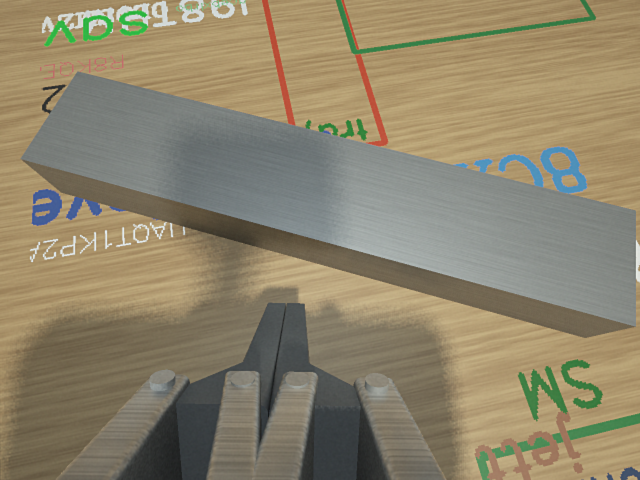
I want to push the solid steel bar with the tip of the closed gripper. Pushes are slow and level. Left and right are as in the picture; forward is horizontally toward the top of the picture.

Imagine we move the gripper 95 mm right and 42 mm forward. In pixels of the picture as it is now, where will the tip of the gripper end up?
(571, 213)

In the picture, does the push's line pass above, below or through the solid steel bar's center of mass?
Below it

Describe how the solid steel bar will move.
It slides, and turns counterclockwise by about 20° (seen from above).
